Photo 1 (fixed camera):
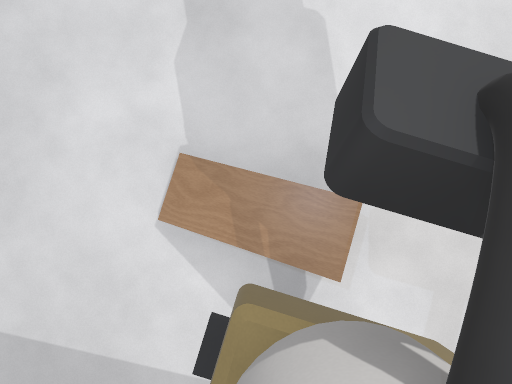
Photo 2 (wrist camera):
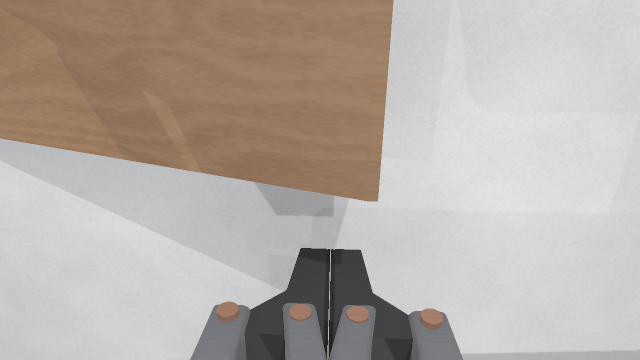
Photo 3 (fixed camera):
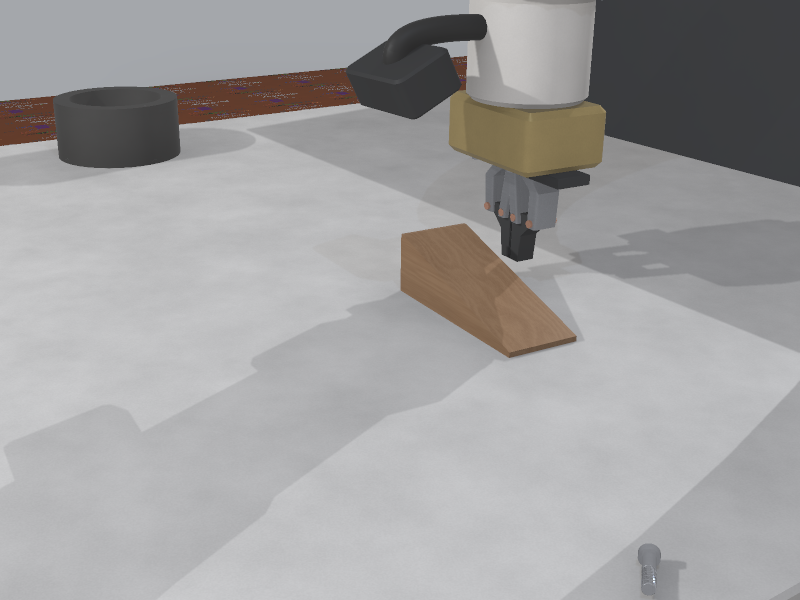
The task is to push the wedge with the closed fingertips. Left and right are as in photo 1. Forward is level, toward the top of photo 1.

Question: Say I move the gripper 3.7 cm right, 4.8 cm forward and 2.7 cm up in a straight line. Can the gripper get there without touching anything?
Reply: No.
